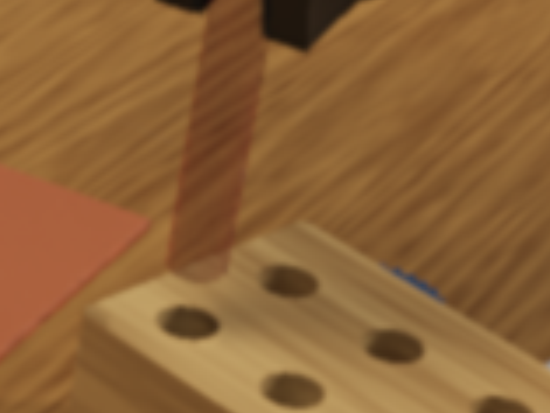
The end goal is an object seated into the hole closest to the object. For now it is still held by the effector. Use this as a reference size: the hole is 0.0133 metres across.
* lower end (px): [196, 268]
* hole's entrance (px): [187, 322]
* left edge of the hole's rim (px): [155, 317]
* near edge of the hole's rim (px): [184, 339]
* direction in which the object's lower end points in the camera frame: [-0.07, 0.77, 0.63]
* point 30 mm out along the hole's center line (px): [210, 192]
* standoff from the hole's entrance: 12.7 mm
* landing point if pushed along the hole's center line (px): [186, 322]
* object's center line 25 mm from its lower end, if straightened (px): [215, 157]
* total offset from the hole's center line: 0.2 mm
